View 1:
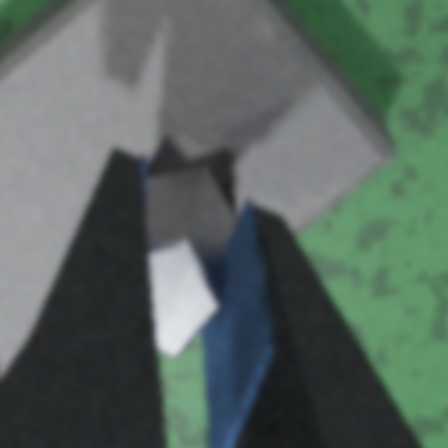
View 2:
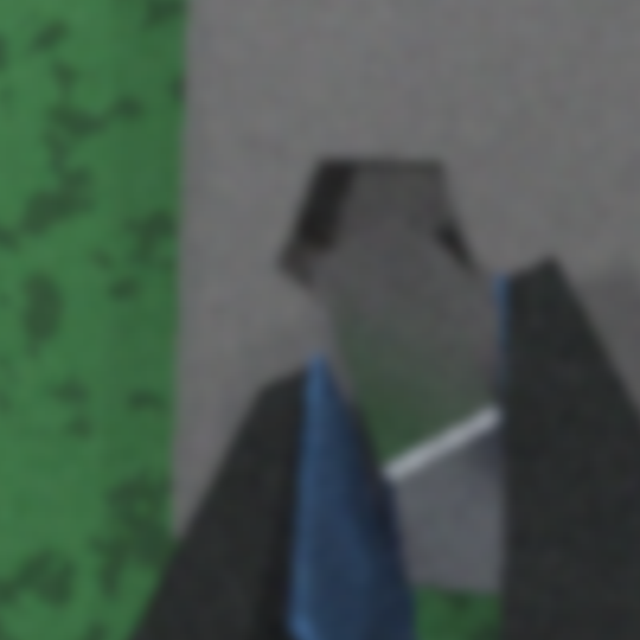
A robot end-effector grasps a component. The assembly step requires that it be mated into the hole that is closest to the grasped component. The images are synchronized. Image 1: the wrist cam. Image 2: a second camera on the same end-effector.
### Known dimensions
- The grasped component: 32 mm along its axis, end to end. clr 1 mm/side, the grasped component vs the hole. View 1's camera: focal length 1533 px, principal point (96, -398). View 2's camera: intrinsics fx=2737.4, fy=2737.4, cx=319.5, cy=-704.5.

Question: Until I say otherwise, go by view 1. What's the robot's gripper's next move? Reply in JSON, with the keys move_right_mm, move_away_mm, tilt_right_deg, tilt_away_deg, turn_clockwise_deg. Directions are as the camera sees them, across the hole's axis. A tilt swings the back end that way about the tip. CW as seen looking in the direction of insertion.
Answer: {"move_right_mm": 0.3, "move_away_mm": 0.4, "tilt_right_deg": 5, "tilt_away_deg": 7, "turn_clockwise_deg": 27}
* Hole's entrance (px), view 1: (188, 188)
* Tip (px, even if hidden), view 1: (186, 213)
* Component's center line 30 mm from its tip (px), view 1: (163, 290)
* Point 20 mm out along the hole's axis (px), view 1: (189, 252)
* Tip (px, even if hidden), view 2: (387, 295)
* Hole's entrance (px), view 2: (377, 244)
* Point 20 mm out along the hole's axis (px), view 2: (384, 358)
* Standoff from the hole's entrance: 9.2 mm
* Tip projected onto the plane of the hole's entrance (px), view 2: (384, 244)
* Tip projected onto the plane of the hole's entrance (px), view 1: (186, 185)
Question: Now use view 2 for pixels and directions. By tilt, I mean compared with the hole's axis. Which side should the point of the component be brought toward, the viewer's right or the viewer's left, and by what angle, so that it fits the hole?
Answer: The viewer's right, 8.7°
